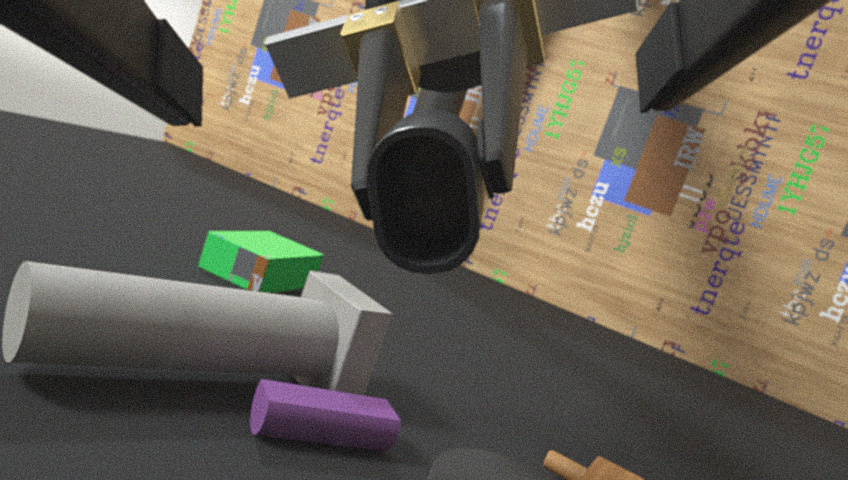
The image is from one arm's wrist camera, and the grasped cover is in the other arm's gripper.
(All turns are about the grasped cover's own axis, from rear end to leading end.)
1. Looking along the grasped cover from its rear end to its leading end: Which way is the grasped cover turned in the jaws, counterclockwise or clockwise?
Counterclockwise
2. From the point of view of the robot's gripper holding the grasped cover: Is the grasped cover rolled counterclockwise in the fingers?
Yes
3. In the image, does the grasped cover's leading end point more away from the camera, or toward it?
Toward
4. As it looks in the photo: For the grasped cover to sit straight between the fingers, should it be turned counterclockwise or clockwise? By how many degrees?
Counterclockwise, 8°
